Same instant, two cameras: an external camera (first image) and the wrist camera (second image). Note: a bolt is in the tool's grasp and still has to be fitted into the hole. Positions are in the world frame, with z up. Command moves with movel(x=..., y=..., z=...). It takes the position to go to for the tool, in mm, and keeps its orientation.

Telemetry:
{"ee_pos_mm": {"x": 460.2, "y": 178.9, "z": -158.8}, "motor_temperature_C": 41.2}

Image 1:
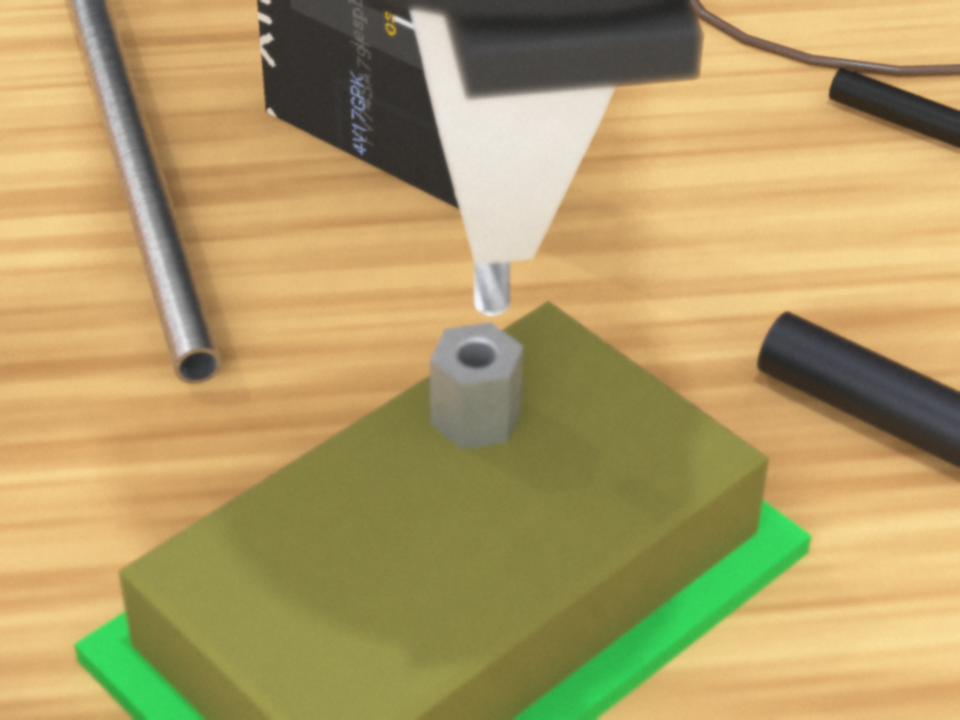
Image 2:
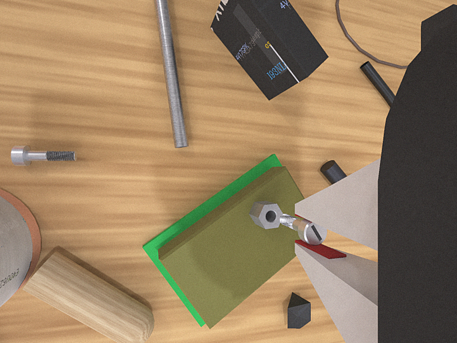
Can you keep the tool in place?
movel(x=460.2, y=178.9, z=-158.8)

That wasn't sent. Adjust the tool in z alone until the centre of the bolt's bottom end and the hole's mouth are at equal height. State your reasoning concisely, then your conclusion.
Now at {"x": 460.2, "y": 178.9, "z": -158.8}
Move by {"x": 0.0, "y": 0.0, "z": -8.8}
x: 460.2 + 0.0 = 460.2
y: 178.9 + 0.0 = 178.9
z: -158.8 - 8.8 = -167.6
Final answer: movel(x=460.2, y=178.9, z=-167.6)
